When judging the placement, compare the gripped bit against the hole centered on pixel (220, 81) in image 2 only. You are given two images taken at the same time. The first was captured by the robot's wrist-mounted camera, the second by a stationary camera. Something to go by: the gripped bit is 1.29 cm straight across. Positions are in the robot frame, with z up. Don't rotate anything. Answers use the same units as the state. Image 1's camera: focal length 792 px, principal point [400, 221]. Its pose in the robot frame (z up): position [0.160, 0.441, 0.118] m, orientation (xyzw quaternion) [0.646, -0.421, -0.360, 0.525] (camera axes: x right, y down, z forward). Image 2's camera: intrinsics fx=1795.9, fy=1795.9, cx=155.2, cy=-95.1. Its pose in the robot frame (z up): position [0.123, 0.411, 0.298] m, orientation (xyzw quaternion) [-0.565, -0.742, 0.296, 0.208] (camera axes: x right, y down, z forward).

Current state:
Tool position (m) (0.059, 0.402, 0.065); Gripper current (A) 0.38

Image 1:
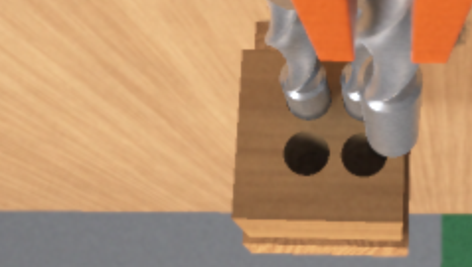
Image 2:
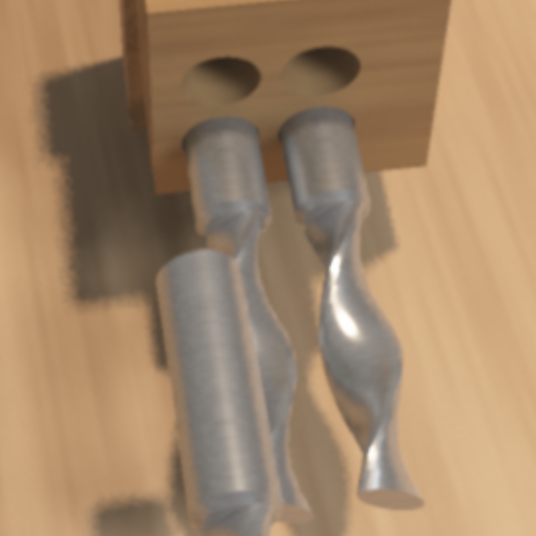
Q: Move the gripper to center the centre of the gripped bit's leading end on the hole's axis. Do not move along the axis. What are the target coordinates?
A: (0.056, 0.410, 0.060)

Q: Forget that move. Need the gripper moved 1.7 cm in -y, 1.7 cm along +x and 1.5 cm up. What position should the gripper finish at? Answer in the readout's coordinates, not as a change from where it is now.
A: (0.076, 0.385, 0.080)
